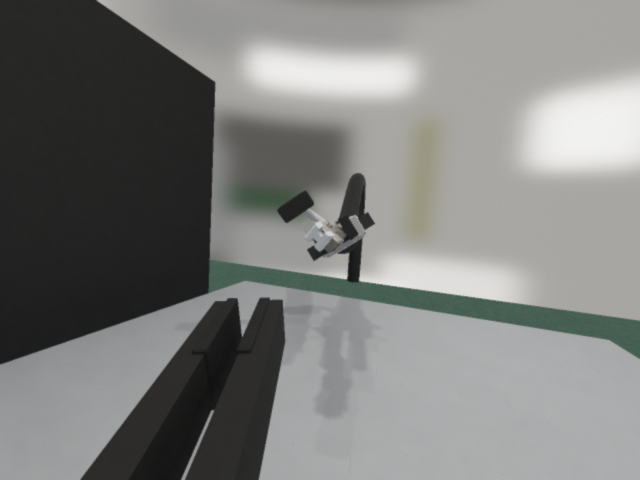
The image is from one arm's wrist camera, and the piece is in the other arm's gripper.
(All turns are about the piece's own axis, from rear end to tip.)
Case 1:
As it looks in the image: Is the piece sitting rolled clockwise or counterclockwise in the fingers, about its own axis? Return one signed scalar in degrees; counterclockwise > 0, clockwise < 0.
18

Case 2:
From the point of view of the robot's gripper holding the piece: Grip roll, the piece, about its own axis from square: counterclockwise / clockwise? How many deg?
18° clockwise

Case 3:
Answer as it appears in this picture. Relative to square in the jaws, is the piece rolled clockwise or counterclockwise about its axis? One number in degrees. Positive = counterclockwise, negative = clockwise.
18
